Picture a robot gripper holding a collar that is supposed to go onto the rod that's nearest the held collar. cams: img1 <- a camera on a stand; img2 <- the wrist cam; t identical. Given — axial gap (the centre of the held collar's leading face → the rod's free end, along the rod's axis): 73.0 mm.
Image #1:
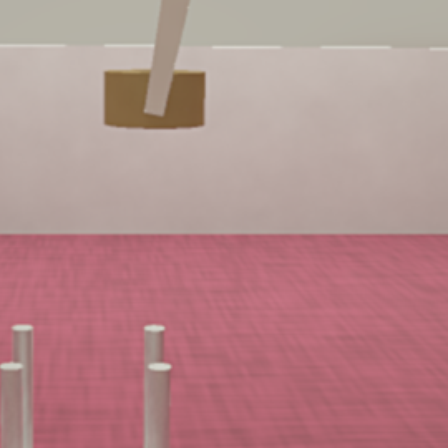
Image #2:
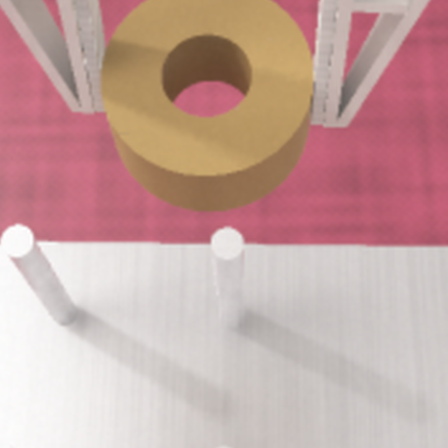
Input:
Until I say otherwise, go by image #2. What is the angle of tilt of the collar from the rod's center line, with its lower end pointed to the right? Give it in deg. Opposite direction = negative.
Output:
0.2

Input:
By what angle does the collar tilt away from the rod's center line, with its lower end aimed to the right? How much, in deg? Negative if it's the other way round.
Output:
0.2
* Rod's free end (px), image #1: (159, 366)
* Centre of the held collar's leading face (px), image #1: (154, 124)
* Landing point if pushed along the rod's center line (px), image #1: (151, 365)
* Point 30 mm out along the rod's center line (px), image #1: (160, 269)
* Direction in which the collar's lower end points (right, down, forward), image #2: [0.06, 0.40, 0.91]
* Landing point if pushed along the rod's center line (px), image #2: (222, 254)
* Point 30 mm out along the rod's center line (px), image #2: (223, 196)
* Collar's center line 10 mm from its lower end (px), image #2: (208, 91)

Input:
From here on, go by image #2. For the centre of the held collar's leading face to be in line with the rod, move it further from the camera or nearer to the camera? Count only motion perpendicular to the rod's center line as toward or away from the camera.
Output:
Further

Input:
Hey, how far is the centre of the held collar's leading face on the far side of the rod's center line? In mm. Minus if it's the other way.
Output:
-2
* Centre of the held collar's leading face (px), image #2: (210, 119)
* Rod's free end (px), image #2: (227, 243)
